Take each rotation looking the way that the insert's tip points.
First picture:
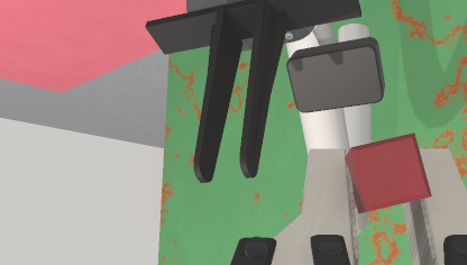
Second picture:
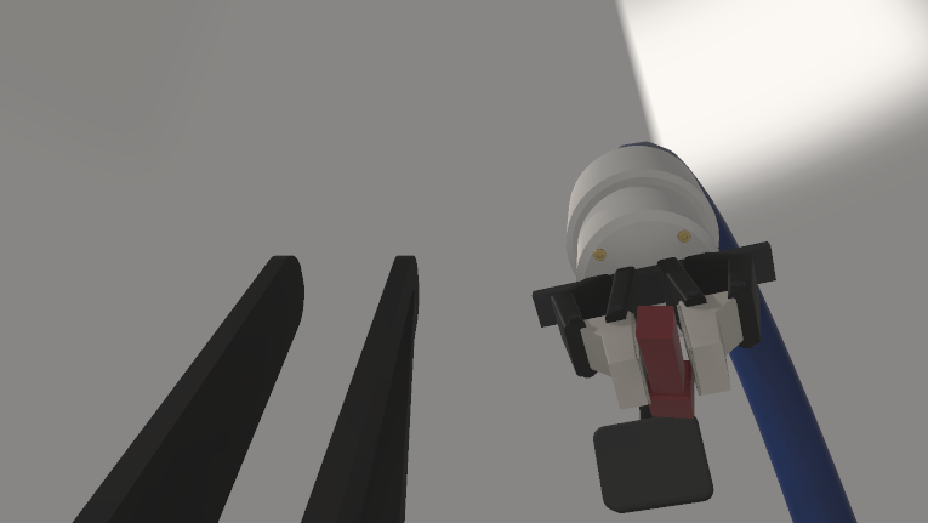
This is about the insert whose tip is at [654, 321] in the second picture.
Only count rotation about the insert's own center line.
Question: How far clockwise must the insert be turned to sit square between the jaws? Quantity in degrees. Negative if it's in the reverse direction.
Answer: 13
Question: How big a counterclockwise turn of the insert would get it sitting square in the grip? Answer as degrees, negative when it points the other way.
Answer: -13
